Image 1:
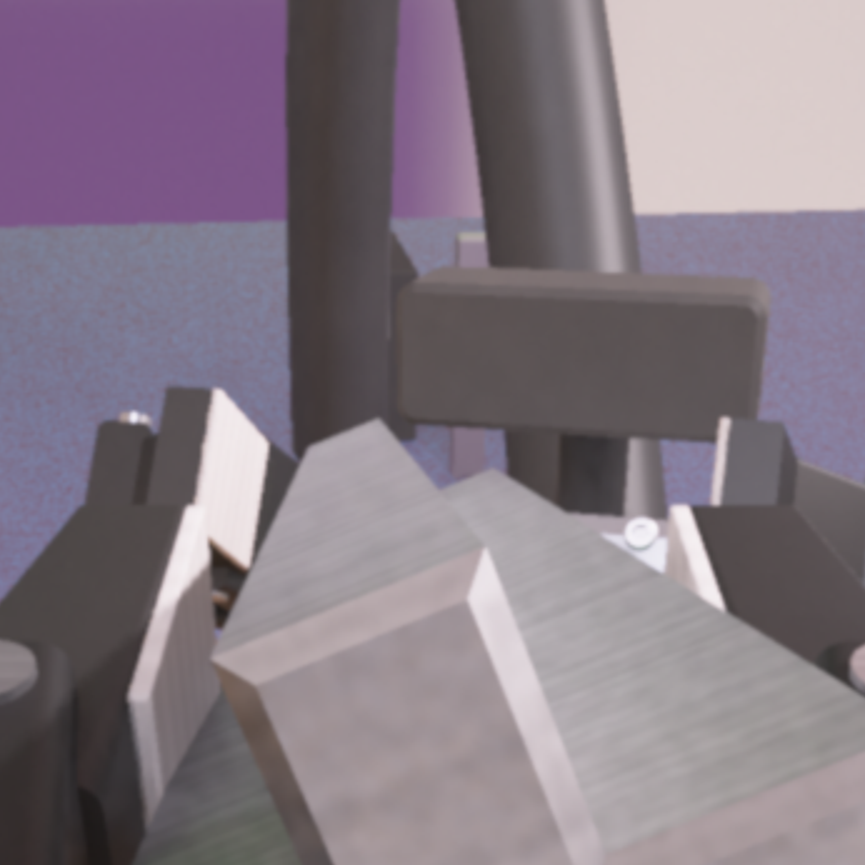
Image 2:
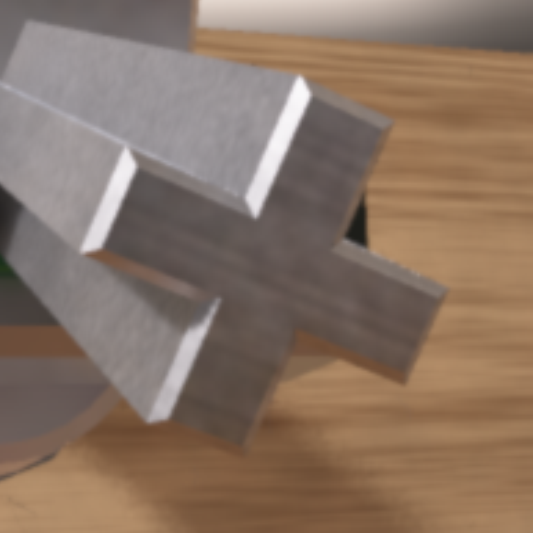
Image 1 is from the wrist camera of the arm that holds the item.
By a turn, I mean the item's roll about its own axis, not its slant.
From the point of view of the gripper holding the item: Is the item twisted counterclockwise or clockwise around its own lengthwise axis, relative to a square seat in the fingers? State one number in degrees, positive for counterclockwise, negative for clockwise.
21.8
